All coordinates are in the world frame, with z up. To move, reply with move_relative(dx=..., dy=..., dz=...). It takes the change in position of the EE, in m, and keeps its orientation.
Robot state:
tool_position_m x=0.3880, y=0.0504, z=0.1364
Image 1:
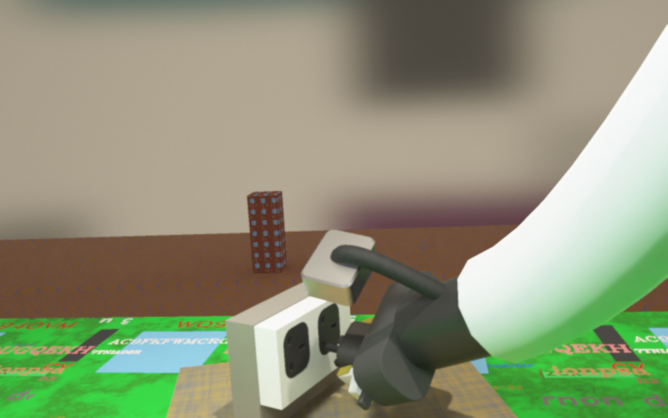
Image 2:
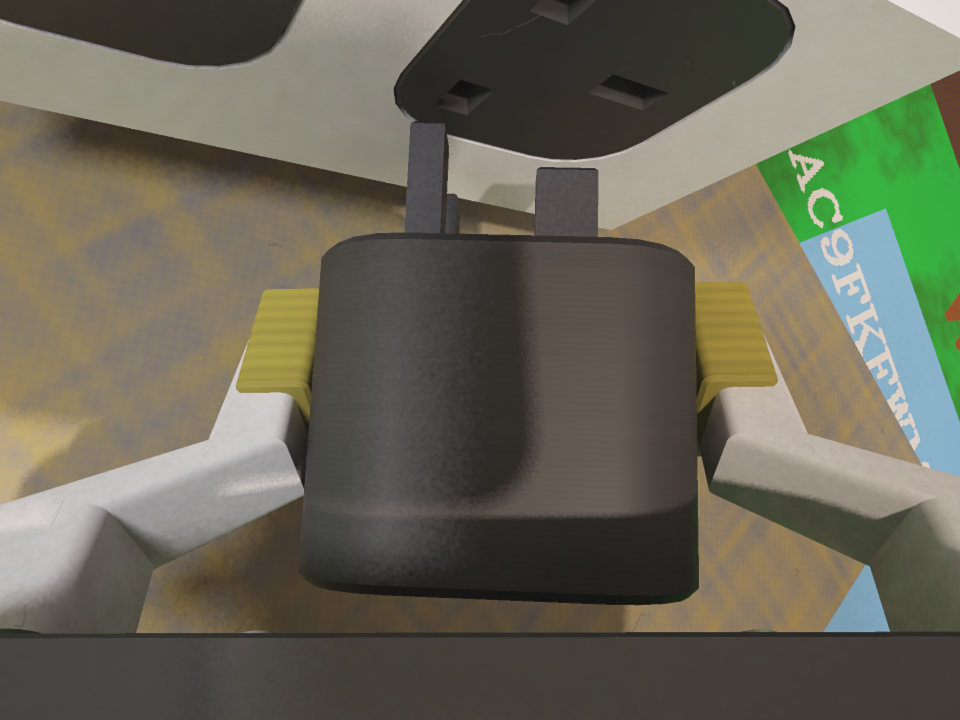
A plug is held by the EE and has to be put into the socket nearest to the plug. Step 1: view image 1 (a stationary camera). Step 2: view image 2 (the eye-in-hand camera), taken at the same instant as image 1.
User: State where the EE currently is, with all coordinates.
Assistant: x=0.3880, y=0.0504, z=0.1364
